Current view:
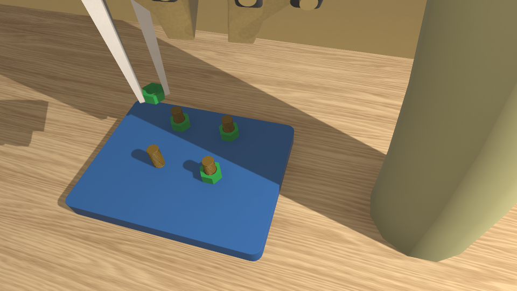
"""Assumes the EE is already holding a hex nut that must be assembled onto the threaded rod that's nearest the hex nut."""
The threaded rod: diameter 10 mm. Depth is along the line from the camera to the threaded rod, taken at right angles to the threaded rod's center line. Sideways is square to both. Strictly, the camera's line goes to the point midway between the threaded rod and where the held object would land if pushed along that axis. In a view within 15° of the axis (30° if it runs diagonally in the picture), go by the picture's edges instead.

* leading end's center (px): [155, 97]
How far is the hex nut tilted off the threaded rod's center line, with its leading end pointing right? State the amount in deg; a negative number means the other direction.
-2
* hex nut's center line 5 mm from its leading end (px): [153, 92]
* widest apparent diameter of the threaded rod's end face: 11 px
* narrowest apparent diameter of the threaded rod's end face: 7 px
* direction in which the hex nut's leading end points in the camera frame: [0.01, 0.63, 0.78]
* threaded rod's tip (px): [176, 109]
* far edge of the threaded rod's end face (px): [174, 106]
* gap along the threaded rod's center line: 17 mm
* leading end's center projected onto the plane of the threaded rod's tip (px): [160, 111]
